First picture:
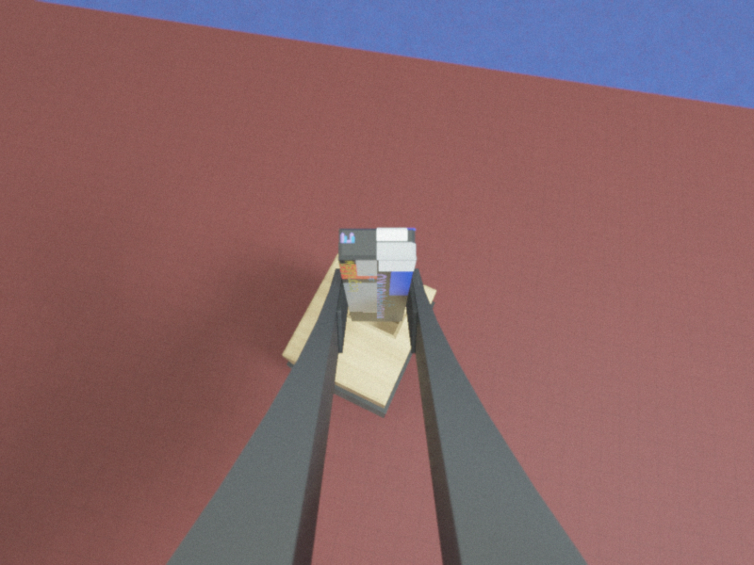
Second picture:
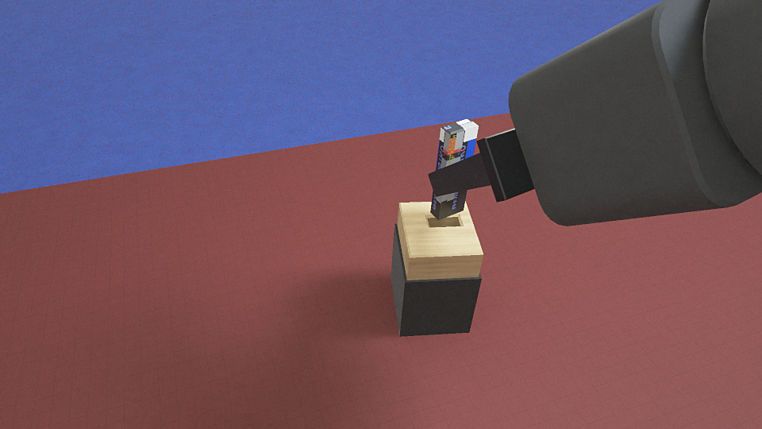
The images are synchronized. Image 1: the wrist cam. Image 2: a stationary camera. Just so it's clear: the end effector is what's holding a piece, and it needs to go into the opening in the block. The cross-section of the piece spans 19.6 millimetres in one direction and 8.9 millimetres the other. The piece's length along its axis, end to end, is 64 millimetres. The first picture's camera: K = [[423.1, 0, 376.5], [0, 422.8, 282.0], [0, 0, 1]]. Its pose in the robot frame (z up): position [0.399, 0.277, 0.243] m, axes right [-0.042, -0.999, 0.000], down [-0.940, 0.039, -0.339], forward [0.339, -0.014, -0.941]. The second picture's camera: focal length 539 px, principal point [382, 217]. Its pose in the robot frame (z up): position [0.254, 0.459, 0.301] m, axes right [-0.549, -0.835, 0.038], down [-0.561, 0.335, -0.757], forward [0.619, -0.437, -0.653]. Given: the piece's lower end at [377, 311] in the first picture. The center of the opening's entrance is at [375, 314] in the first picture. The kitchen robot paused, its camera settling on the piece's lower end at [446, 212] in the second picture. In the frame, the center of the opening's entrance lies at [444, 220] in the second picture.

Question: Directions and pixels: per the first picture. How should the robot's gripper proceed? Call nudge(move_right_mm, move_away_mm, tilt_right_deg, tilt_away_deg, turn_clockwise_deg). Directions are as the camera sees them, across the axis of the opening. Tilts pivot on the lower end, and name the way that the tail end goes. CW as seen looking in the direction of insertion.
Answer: nudge(-0.5, 0.9, 0, 0, 25)
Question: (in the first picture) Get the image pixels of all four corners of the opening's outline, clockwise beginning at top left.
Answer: [358, 294], [403, 314], [393, 334], [348, 314]
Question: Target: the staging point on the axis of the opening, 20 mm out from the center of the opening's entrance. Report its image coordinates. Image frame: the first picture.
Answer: [375, 299]
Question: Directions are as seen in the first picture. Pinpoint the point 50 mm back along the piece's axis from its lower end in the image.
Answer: [377, 263]
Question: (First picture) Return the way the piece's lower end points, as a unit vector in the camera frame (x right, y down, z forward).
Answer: [0.00, 0.34, 0.94]
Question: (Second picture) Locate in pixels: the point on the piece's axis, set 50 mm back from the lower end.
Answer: [456, 145]
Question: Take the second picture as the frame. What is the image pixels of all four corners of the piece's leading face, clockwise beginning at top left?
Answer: [432, 213], [454, 205], [461, 211], [438, 220]
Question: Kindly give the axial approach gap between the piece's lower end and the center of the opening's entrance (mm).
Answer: 7.1 mm
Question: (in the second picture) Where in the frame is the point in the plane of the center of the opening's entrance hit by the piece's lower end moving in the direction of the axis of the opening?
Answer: [445, 221]
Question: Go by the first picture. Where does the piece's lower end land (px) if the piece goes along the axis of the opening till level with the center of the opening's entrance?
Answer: [377, 316]
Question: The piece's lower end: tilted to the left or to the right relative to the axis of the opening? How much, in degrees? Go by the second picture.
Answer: 0 degrees
